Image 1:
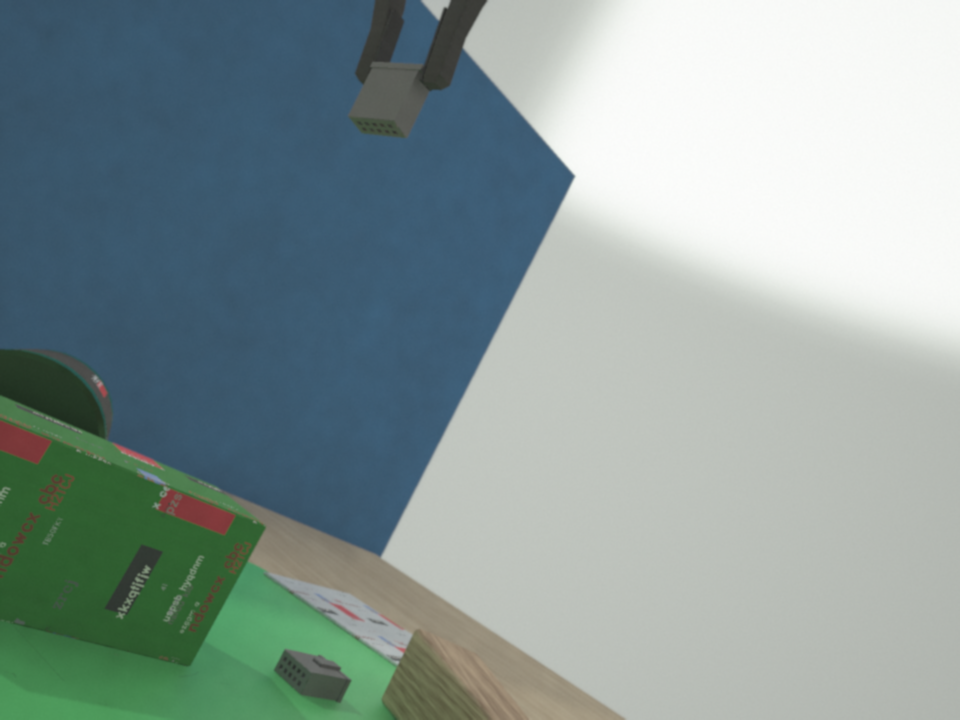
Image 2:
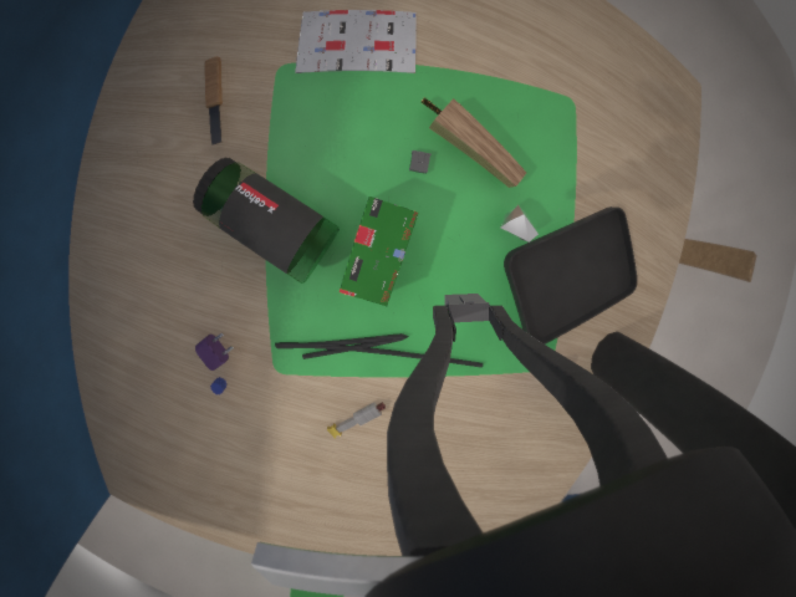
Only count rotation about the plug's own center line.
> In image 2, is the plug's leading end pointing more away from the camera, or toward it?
away

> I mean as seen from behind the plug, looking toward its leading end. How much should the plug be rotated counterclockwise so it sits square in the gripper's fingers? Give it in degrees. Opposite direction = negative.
-2

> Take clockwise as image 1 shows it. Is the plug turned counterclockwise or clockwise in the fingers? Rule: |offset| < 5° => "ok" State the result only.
ok
